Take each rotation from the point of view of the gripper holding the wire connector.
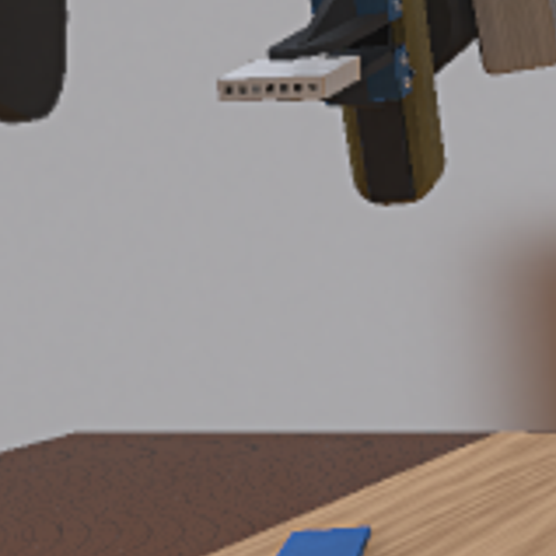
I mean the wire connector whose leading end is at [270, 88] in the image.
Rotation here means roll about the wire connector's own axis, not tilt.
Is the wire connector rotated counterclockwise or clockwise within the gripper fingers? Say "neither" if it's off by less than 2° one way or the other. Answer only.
Counterclockwise
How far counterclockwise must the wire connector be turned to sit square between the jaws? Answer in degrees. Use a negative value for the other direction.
-5
